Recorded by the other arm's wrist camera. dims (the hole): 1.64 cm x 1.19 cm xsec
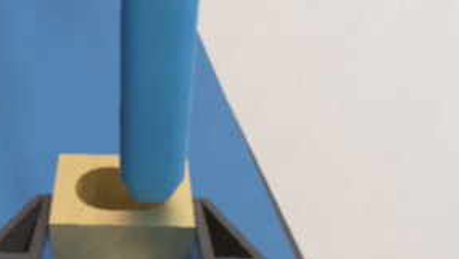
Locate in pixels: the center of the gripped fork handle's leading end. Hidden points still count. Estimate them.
(151, 196)

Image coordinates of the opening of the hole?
(122, 187)

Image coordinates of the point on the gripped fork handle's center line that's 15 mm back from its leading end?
(154, 111)

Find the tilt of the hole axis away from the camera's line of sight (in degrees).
51

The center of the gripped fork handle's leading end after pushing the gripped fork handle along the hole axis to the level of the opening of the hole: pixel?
(150, 198)

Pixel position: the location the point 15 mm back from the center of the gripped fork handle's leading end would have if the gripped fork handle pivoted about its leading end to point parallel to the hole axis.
(156, 118)

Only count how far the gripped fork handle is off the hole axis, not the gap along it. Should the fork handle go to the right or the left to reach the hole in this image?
The left

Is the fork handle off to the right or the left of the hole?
It's off to the right.

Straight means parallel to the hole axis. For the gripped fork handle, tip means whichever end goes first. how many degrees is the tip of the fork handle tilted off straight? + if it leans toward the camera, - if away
+10°

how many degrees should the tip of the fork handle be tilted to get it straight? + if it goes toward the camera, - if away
-10°

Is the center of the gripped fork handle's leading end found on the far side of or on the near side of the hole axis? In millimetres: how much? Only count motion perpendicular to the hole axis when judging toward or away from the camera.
2.5 mm to the near side
